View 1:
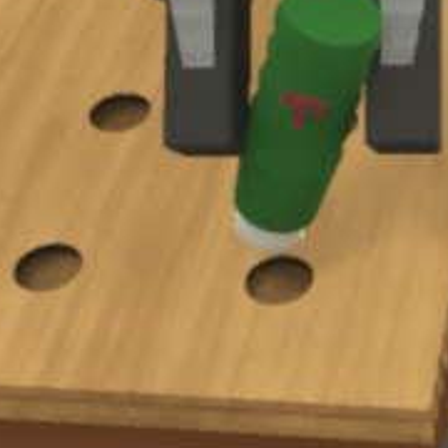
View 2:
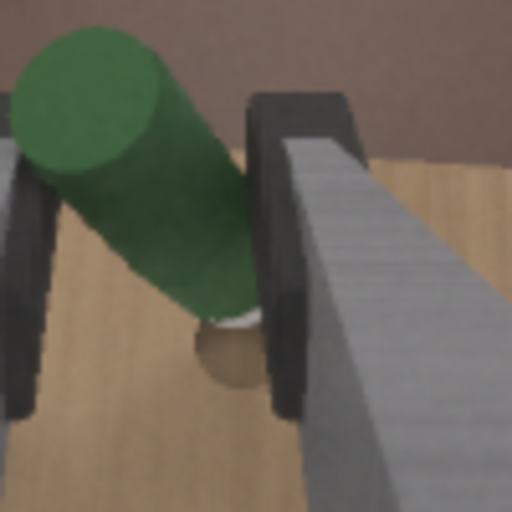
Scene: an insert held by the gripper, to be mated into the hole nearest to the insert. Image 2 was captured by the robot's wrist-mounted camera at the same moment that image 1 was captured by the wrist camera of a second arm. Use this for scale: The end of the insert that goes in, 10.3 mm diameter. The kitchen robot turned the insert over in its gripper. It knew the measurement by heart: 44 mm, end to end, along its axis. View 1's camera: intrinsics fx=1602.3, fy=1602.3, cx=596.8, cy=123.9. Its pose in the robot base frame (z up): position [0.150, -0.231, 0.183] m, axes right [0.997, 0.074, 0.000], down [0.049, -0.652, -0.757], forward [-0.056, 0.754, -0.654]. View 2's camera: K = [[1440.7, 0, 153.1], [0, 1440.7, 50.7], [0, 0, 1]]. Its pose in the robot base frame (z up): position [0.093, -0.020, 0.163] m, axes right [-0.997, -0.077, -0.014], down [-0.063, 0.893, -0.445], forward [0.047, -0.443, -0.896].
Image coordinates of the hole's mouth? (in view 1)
[279, 279]

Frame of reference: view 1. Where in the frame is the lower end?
[268, 226]

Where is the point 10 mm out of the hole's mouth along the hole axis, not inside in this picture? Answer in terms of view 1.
[270, 233]

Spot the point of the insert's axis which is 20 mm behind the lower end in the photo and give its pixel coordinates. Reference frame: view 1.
[295, 134]

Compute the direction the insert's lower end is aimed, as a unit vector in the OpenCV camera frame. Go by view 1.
[-0.32, 0.68, 0.66]

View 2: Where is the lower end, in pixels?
[239, 282]

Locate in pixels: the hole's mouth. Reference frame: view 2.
[241, 343]

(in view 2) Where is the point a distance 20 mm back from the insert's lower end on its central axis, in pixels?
[178, 210]

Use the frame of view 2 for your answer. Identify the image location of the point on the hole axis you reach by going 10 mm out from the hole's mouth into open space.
[245, 318]

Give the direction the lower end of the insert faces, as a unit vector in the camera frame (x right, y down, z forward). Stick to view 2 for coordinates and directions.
[0.34, 0.47, 0.82]

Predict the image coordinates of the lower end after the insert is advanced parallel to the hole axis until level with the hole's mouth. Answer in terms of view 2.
[234, 319]

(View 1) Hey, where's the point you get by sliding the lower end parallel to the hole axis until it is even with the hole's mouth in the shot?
[281, 292]

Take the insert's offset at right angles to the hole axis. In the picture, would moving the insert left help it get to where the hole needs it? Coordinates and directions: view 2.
No

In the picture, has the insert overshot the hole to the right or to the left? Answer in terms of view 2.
It has overshot to the left.

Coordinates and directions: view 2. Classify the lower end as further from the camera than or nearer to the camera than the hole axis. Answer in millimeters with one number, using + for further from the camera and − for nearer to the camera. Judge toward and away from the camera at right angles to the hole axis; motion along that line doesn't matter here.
2.5

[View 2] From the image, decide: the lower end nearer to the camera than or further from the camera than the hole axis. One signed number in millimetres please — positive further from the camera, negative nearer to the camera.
2.5
